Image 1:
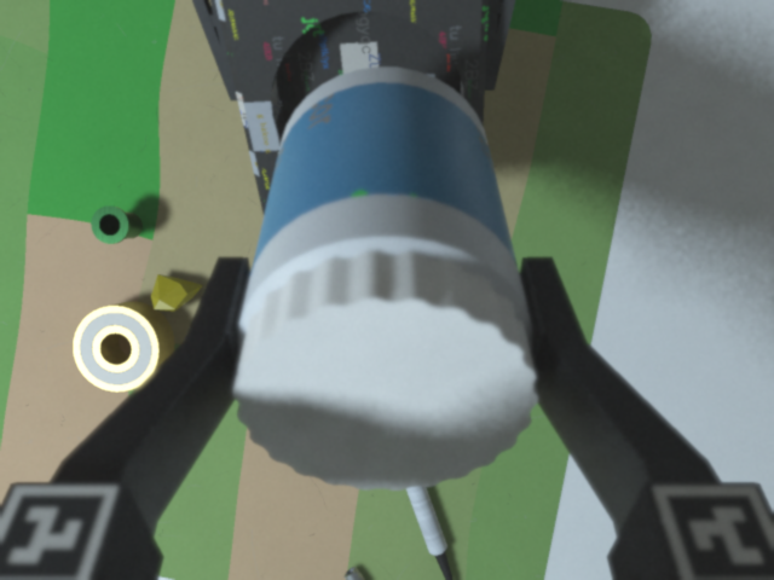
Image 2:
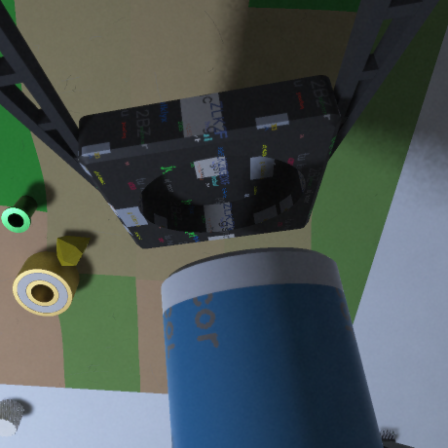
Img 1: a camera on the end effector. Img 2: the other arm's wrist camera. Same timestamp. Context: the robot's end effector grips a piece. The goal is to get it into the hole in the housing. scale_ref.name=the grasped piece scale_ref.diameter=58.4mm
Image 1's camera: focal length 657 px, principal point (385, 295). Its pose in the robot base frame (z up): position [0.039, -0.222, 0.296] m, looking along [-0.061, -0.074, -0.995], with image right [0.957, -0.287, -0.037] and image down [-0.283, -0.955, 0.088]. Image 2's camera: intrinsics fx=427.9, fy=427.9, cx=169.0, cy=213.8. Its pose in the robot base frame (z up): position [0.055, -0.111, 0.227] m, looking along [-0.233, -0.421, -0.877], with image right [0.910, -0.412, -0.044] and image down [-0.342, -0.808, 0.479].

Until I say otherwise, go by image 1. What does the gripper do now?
Shift the piece 5 mm left and 2 mm towards the camera. Then push it straight in.
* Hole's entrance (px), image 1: (368, 110)
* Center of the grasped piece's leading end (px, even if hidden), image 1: (384, 164)
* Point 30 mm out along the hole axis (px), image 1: (365, 160)
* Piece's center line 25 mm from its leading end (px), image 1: (384, 215)
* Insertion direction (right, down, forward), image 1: [0.00, -0.67, 0.74]
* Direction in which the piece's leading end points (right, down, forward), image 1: [0.00, -0.67, 0.74]
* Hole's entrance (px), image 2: (220, 200)
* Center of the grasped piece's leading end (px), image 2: (246, 275)
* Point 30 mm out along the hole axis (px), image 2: (231, 280)
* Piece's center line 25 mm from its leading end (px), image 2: (258, 352)
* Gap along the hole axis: 28 mm
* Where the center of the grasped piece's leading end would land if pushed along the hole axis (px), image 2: (234, 201)
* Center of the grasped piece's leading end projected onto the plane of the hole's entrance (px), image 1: (384, 117)
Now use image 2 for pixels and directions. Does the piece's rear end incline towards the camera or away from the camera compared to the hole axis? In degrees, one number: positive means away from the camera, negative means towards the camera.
0
